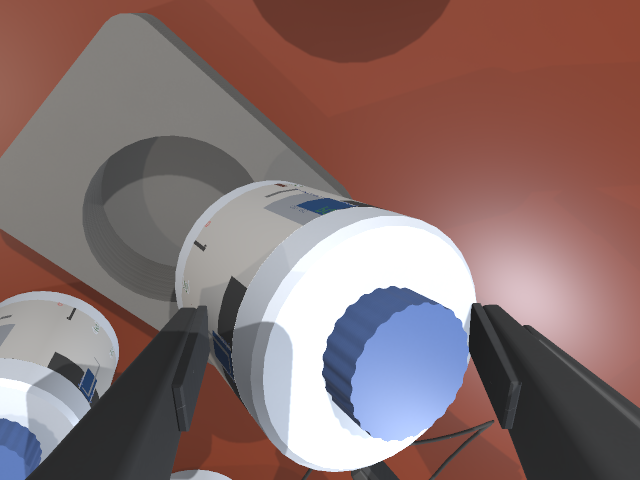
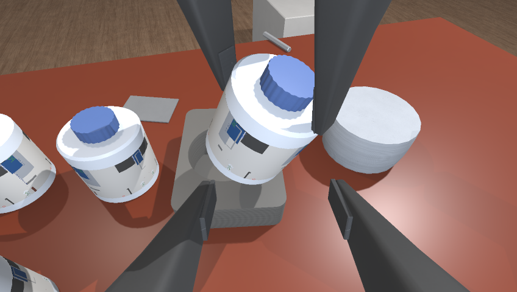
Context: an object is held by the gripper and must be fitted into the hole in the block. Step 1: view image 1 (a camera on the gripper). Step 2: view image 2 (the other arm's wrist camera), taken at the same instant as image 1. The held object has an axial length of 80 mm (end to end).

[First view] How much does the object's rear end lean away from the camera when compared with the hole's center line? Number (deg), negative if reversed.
-11
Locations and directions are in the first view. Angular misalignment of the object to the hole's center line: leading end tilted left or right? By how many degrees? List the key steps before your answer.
Leading end at (267, 272)
50 mm back along its center line: (341, 323)
If it were straight, that would be at (279, 358)
The difference has a component of 60.6 px right
At about 3.69 px/mm, that's 60.6 / 3.69 = 16.4 mm
Its rear end leans asin(16.4 / 50) = 19° that way, so its leading end points left
So: Left, 19 degrees
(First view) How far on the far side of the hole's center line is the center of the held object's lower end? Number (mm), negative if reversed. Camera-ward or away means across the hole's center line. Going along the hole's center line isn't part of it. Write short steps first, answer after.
The first view: leading end at (267, 272), hole at (176, 224)
The second view: leading end at (245, 147), hole at (225, 150)
Let g be the gap along the axis, d the offset away from the first view's camera, and s the offset to the right in the first view
s ≈ 34.2 mm
In the first view it looks 9.1 mm out along the axis: 0.38 g + 0.9 d - 0.19 s = 9.1
In the second view it looks 0.7 mm out along the axis: 0.65 g - 0.4 d - 0.64 s = 0.7
Solving: g = 36.0 mm, d = 2.1 mm
So: +2.1
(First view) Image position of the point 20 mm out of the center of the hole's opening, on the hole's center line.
(171, 244)
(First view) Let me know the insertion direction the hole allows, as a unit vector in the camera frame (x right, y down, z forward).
[-0.14, -0.39, 0.91]
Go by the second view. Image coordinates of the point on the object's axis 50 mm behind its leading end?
(271, 109)
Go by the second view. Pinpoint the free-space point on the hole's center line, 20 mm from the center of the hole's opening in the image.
(223, 136)
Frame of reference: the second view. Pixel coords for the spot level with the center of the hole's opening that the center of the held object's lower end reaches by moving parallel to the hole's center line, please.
(245, 173)
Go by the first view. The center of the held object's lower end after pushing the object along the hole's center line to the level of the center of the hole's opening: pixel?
(261, 233)
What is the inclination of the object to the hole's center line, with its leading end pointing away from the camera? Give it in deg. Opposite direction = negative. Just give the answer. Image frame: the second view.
+10
